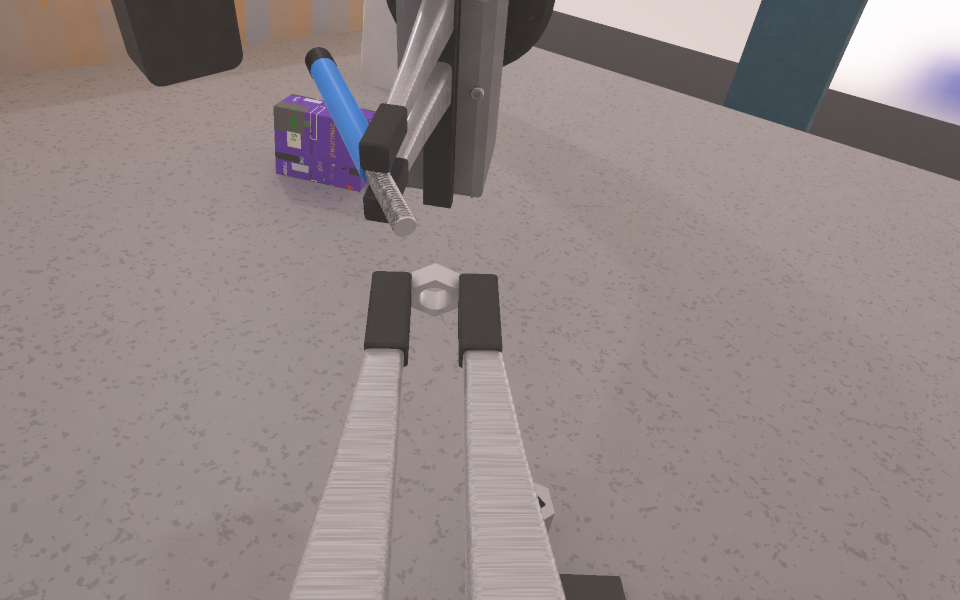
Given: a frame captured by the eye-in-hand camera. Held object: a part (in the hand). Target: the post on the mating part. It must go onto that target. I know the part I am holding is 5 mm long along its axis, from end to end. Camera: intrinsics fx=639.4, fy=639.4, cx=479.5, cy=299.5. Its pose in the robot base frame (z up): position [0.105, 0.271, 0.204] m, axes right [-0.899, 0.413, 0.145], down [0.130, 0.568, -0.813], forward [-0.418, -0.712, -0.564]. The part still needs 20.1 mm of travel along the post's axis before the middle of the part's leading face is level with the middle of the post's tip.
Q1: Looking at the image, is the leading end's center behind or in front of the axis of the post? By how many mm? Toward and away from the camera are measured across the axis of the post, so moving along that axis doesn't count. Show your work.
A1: Leading end at (435, 281), post at (405, 227)
Gap along the axis ≈ 20.1 mm
Pushed straight on, it lands at (405, 223)
Its miss has a component of 3.7 px toward the viewer
Scale that way ≈ 3.24 px/mm
Offset = 3.7 / 3.24 = 1.1 mm
So: 1.1 mm in front

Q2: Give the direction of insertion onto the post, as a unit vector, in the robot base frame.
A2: [0.00, -0.99, 0.14]

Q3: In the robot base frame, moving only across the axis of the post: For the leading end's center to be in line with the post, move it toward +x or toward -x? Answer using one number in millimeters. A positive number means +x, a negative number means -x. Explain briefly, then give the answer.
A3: Move to the right ≈ -0.5 mm, along [-0.88, 0.07, 0.47]
Move away from the viewer ≈ 1.2 mm, along [-0.48, -0.13, -0.87]
x: -0.5 × -0.88 + 1.2 × -0.48 = -0.1 mm
So: -0.1

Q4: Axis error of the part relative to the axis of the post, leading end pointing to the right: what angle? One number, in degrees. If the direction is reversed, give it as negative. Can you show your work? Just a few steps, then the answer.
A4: Leading end at (435, 281)
10 mm back along its center line: (434, 316)
If it were straight, that would be at (452, 314)
The difference has a component of 17.3 px to the left
At about 5.01 px/mm, that's 17.3 / 5.01 = 3.5 mm
Its back end leans asin(3.5 / 10) = 20° that way, so its leading end points to the right
So: 20

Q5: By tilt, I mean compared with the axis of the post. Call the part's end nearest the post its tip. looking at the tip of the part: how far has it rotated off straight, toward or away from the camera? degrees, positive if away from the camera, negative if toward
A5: +6°

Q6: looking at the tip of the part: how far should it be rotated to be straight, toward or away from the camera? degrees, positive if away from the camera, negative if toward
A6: -6°

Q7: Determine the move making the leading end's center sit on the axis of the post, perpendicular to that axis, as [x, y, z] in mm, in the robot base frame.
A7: [-0.2, -0.2, -1.2]

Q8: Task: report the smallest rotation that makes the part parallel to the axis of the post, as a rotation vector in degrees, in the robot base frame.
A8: [4, 3, 20]

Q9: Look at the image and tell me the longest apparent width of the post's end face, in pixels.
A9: 25

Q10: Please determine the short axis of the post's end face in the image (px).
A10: 18
